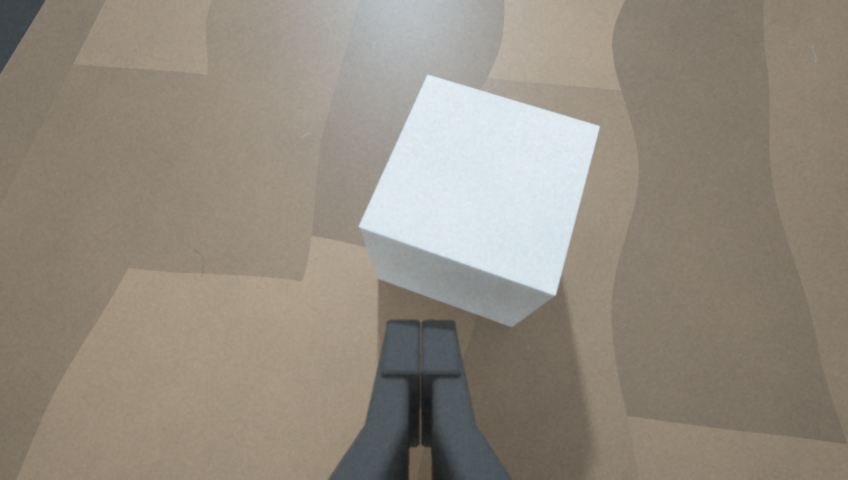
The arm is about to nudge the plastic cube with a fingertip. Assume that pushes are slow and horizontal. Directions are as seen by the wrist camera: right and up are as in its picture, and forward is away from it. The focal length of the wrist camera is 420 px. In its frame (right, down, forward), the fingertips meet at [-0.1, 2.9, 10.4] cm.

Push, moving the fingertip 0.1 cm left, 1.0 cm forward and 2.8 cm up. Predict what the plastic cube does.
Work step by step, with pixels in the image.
The push goes from [420, 356] to [418, 242].
In the image, it goes mostly up.
The center of mass is at [473, 212].
The push's line passes left of the center of mass.
Pushing up, left of the center of mass, turns it clockwise.
Answer: It slides, and turns clockwise by about 15° (seen from above).

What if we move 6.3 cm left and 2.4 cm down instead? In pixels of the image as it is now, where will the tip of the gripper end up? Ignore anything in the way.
[165, 454]

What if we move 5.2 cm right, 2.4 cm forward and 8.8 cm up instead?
[592, 45]

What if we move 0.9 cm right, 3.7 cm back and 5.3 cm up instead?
[472, 88]

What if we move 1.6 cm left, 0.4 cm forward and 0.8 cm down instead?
[359, 381]

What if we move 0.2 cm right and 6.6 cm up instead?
[429, 91]
